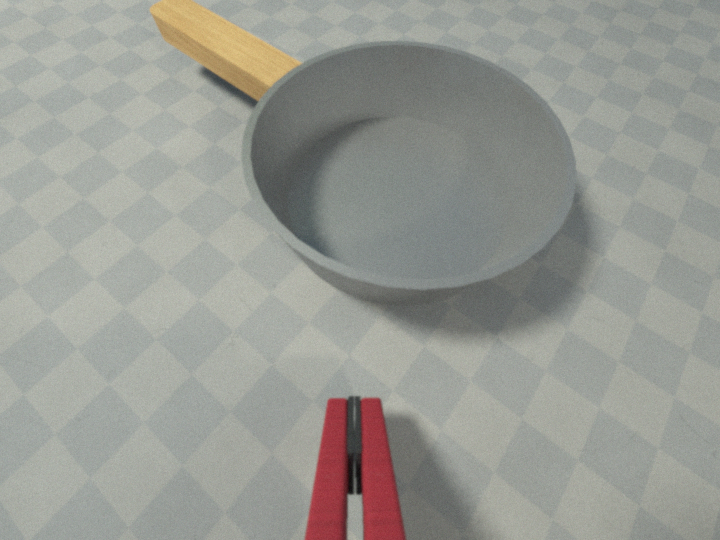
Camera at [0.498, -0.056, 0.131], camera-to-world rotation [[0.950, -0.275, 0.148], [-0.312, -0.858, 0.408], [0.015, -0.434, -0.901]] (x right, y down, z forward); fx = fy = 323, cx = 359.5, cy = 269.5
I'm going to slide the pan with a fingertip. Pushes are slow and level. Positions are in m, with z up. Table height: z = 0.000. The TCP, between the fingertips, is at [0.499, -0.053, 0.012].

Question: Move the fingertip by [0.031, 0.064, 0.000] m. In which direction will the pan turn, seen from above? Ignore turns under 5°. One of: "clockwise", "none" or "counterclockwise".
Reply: none
